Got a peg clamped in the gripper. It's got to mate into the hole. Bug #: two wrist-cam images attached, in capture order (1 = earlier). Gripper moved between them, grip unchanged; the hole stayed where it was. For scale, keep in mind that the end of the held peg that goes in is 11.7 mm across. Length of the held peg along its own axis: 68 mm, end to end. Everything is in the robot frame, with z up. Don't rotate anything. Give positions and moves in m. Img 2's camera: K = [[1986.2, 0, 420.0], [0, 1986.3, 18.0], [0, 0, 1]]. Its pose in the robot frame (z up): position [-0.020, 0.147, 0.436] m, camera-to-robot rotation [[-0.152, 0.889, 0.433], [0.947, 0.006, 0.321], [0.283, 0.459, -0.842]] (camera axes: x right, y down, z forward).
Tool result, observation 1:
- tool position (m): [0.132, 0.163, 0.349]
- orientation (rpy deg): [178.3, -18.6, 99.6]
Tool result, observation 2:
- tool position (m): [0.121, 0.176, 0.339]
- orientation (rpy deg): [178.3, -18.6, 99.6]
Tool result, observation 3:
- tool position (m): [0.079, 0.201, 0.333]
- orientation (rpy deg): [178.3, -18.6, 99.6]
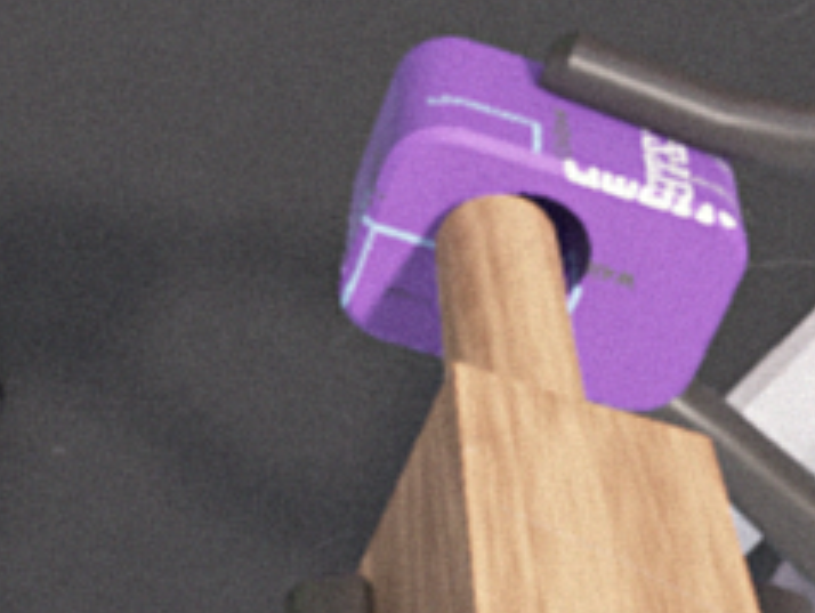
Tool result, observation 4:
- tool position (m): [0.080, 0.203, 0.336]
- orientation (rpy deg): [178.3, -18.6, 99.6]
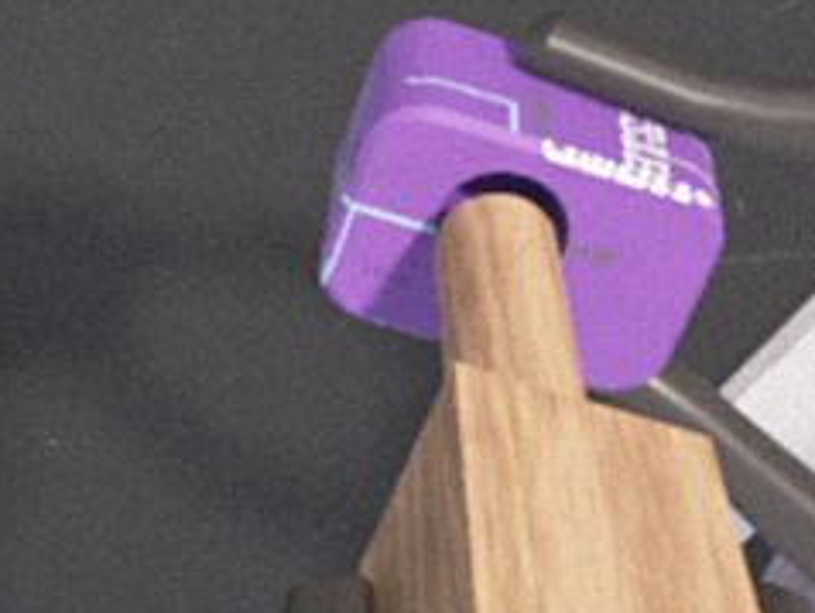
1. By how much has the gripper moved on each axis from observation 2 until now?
[-0.041, 0.027, -0.003]

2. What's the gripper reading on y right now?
0.203 m
